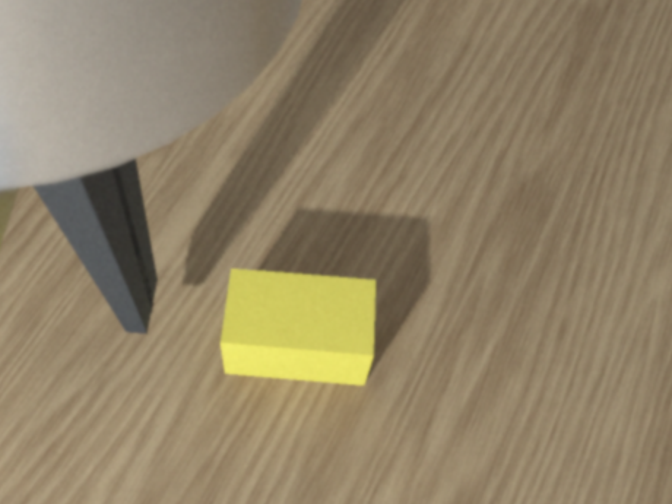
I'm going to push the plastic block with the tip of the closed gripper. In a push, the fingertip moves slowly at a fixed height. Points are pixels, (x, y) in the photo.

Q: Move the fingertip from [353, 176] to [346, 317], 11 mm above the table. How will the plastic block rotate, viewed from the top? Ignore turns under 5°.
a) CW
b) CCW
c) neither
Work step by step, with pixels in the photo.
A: In the photo, it goes mostly down.
The center of mass is at [298, 327].
The push's line passes right of the center of mass.
Pushing down, right of the center of mass, turns it clockwise.
Answer: a
